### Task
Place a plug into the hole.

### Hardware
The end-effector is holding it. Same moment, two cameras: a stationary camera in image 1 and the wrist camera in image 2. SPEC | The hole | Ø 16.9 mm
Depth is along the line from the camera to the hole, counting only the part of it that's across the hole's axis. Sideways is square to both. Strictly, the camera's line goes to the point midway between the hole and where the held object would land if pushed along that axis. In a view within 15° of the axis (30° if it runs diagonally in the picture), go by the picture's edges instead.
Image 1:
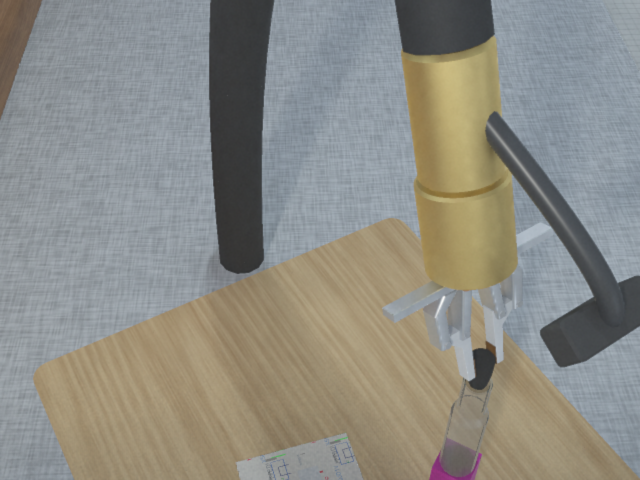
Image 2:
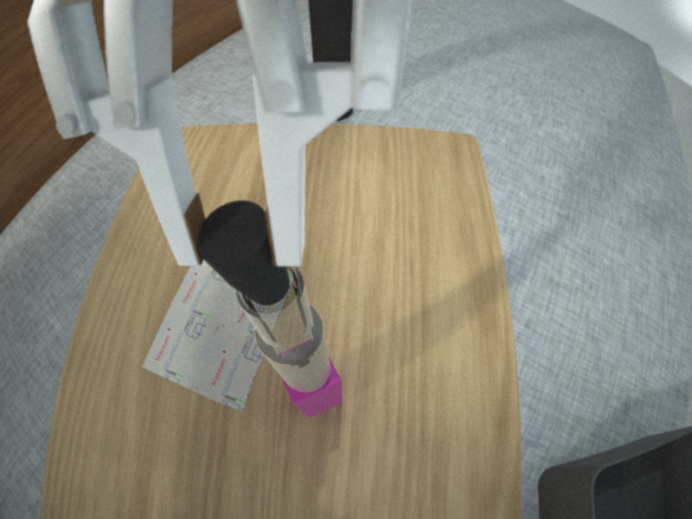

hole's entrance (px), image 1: (477, 382)
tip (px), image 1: (478, 381)
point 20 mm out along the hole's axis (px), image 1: (482, 364)
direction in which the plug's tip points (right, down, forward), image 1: [0.06, 0.63, 0.78]
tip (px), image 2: (268, 285)
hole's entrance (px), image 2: (269, 286)
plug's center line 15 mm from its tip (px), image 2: (251, 260)
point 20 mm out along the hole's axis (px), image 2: (254, 250)
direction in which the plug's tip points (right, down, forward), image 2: [0.11, 0.47, 0.88]
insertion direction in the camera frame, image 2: [0.00, 0.50, 0.87]
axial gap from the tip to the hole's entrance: 0.8 mm
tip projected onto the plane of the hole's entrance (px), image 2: (269, 286)
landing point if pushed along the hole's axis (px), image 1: (477, 382)
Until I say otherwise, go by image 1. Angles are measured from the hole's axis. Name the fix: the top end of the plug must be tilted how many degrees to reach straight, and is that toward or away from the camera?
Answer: 6 degrees away from the camera
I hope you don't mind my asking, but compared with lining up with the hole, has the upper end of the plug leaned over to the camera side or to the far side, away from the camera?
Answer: Camera side
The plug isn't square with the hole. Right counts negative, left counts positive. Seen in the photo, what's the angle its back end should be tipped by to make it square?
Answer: -2°
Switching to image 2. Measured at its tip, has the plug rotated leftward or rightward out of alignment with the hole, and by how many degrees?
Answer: Rightward, 6°
